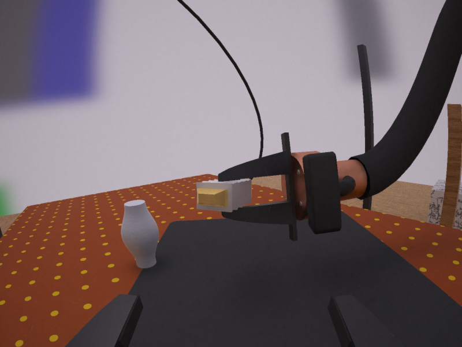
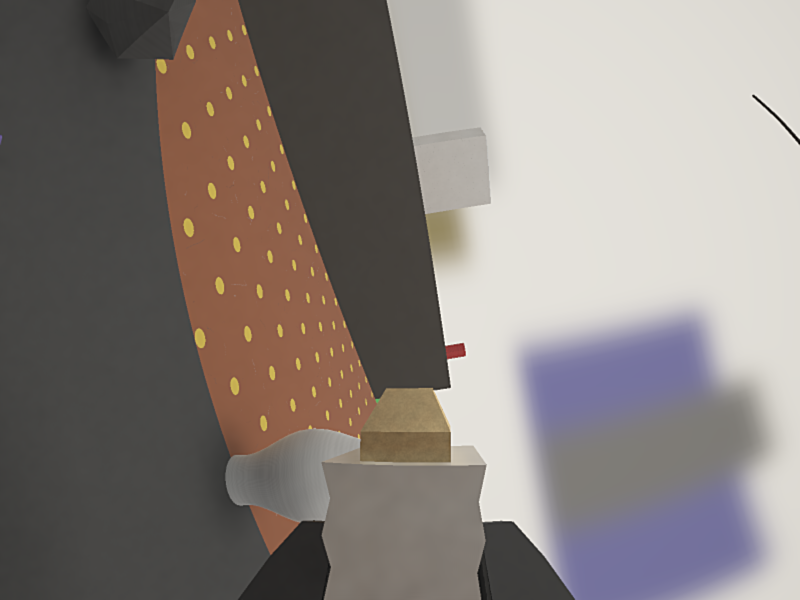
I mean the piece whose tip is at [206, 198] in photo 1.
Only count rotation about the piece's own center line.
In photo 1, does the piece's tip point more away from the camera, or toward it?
Toward
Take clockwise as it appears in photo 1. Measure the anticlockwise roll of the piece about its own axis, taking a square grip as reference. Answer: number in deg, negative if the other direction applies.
-6
